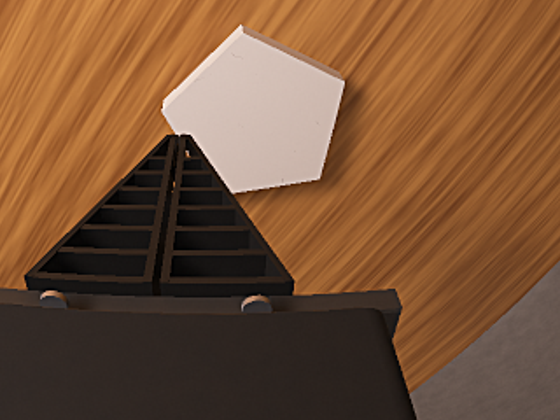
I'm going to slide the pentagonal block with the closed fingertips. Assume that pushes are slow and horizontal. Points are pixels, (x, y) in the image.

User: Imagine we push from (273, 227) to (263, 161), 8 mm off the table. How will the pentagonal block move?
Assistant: It slides along with almost no turn.
